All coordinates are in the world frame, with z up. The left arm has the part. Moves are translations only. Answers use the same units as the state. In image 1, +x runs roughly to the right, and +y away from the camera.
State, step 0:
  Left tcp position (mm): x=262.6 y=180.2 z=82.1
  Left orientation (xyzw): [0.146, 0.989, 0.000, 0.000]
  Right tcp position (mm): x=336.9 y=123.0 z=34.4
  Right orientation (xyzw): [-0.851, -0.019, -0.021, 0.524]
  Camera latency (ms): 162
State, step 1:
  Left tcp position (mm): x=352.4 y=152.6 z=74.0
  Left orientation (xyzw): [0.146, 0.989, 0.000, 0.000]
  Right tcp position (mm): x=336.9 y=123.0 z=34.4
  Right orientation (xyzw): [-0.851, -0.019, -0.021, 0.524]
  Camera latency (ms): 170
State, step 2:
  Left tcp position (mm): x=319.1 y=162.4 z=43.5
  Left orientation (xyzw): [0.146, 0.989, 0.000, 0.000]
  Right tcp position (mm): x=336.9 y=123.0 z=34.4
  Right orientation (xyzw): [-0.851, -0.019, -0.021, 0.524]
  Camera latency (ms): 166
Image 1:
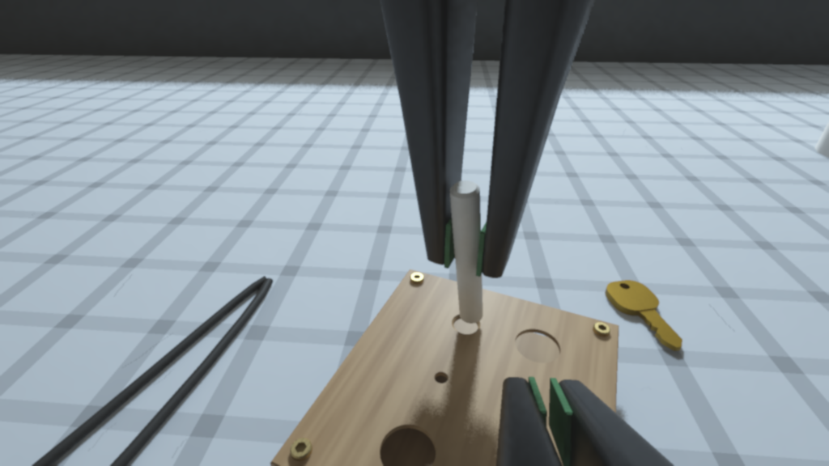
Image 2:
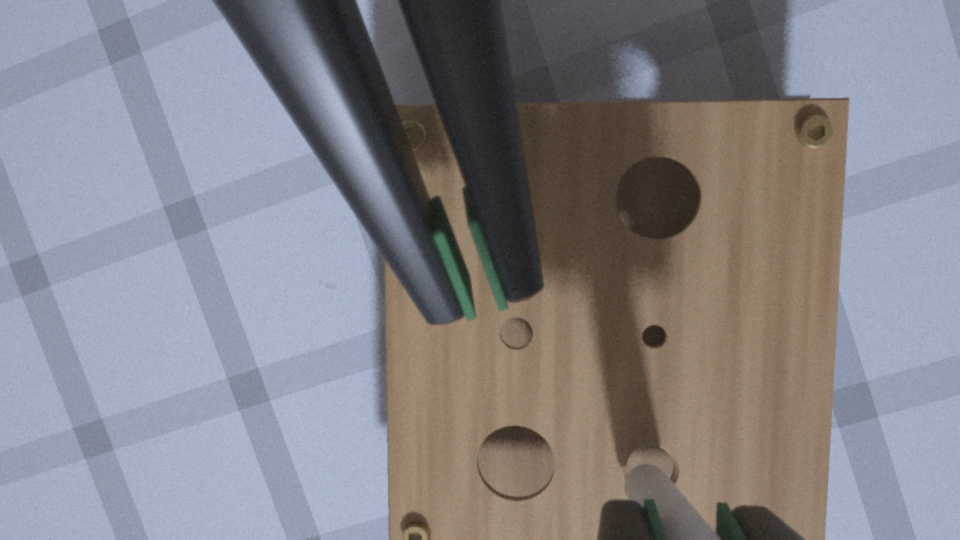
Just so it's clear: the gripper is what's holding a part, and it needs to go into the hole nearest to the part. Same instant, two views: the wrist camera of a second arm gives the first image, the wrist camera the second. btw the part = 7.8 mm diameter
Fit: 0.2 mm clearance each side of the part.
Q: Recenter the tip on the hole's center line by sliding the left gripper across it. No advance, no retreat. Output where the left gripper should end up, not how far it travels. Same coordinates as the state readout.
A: x=317.5 y=160.8 z=43.5
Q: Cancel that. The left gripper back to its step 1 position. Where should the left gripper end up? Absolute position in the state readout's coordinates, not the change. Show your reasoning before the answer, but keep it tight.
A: Now at x=319.1 y=162.4 z=43.5
Move by x=33.3 y=-9.8 z=30.5
x: 319.1 + 33.3 = 352.4
y: 162.4 - 9.8 = 152.6
z: 43.5 + 30.5 = 74.0
Answer: x=352.4 y=152.6 z=74.0
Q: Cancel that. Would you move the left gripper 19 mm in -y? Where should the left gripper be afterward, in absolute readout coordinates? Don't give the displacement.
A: x=319.1 y=143.4 z=43.5
